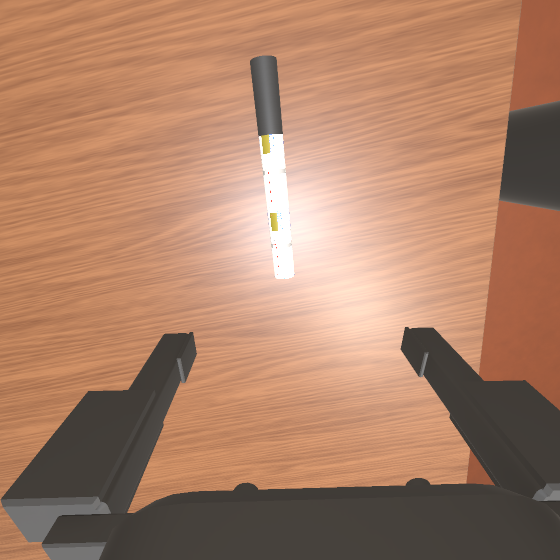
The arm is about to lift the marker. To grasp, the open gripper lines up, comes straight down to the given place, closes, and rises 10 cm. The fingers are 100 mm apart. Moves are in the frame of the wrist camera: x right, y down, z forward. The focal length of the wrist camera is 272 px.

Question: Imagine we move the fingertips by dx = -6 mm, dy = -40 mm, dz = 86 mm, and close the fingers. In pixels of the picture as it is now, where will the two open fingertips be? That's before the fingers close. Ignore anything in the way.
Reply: (221, 267) and (346, 265)

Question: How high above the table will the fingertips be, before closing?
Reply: 7 mm

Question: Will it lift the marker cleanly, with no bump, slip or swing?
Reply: Yes.

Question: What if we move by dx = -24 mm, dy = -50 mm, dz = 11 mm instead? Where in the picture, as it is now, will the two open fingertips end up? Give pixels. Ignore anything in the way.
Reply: (156, 242) and (347, 238)

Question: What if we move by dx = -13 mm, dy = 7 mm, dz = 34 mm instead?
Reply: (190, 341) and (355, 337)
